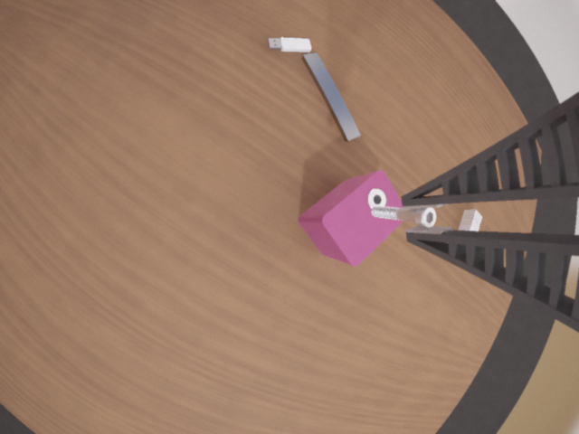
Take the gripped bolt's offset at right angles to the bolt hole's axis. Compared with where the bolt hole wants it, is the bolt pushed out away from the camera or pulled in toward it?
Pulled in
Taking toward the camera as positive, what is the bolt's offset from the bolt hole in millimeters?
23.5 mm
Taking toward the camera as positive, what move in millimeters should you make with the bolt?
-23.5 mm
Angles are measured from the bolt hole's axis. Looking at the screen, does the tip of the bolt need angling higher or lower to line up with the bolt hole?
Lower
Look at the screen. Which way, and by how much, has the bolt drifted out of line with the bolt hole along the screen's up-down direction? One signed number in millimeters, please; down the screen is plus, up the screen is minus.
+6.8 mm
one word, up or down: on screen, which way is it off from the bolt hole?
down
